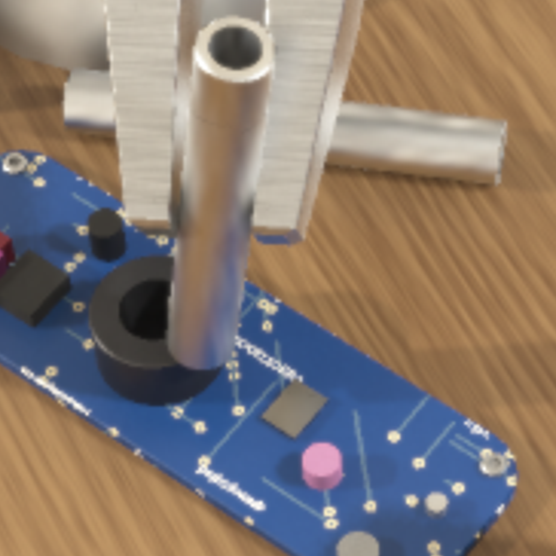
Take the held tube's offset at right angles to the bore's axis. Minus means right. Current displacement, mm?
-7.2 mm

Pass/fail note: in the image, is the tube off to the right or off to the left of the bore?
Off to the right

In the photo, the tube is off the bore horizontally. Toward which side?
The right side

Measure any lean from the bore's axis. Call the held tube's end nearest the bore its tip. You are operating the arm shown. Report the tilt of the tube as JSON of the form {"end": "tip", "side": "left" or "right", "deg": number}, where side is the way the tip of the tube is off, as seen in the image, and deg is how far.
{"end": "tip", "side": "left", "deg": 8}

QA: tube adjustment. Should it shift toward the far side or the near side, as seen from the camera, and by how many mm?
Far side, 8.2 mm

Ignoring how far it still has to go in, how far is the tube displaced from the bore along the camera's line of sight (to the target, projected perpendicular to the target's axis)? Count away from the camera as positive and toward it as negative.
-8.2 mm

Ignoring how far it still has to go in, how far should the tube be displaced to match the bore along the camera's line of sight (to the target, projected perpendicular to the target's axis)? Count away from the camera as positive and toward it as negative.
+8.2 mm
